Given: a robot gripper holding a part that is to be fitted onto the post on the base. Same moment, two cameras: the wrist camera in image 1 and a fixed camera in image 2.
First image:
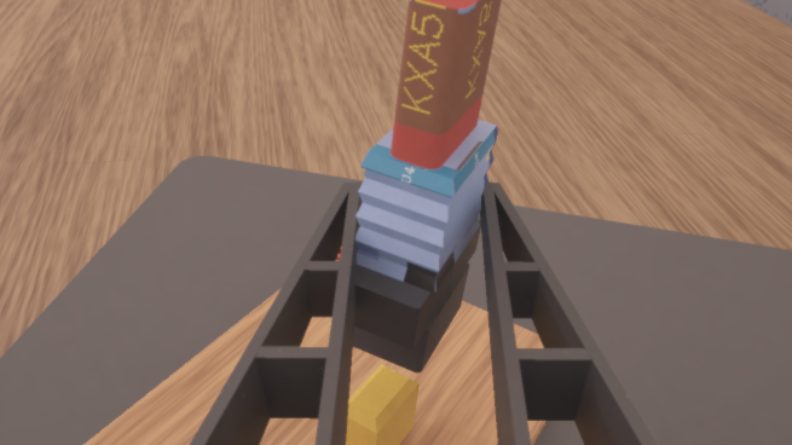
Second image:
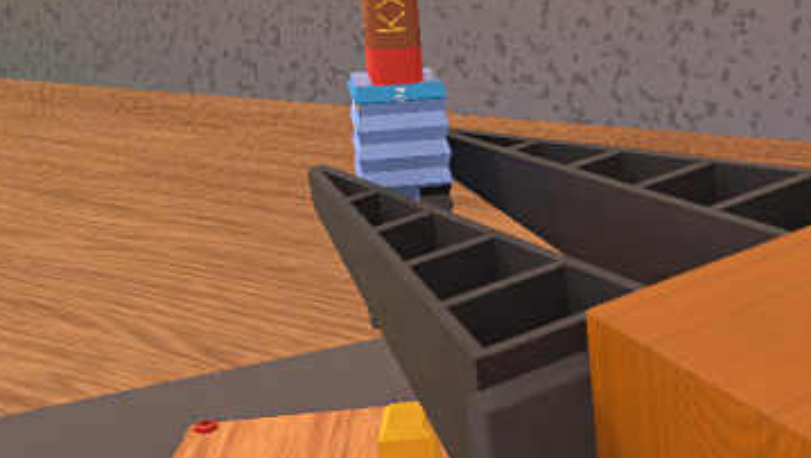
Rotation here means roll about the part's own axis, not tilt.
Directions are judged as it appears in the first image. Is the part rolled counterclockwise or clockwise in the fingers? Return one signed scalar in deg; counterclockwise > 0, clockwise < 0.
-23

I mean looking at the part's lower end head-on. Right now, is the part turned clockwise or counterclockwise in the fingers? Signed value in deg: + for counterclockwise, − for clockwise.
23
